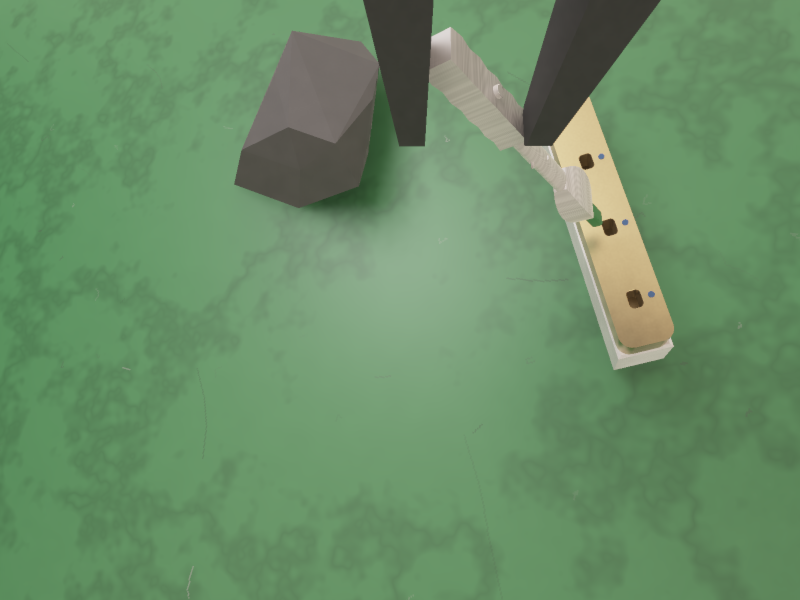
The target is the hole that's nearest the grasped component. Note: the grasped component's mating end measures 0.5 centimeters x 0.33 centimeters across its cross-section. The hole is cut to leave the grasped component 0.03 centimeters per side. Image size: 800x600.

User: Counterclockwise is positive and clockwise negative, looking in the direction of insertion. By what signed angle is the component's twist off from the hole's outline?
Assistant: -12.2°

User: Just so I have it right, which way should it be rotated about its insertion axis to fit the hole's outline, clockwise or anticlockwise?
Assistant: Anticlockwise

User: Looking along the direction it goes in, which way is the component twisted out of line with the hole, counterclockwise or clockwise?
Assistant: It's twisted 12.2° clockwise out of line.

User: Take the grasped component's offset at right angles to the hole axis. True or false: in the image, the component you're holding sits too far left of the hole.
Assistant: True

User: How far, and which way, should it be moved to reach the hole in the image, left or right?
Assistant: 4 mm right

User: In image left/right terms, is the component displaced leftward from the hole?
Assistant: Yes

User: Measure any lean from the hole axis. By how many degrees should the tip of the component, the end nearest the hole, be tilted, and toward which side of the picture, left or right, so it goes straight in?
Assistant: 21.0° to the left

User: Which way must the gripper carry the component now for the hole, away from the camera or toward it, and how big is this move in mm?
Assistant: Away from the camera, 2 mm.

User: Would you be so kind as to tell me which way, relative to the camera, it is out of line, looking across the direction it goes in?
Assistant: Toward the camera

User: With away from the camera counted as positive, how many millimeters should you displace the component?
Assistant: 2 mm
